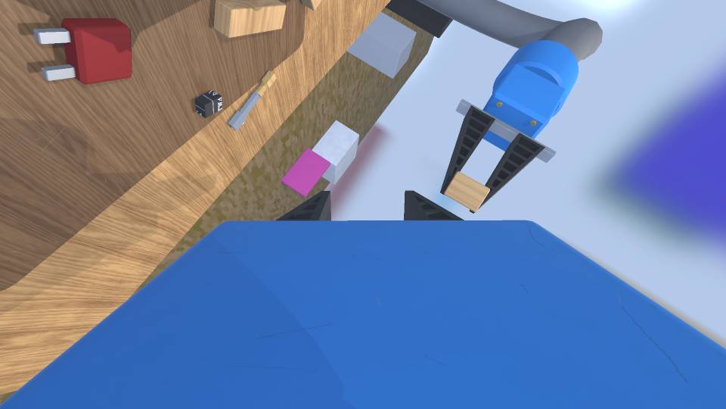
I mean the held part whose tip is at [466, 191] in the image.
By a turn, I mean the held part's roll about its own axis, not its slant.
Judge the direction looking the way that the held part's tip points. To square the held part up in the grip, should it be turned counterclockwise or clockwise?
Counterclockwise
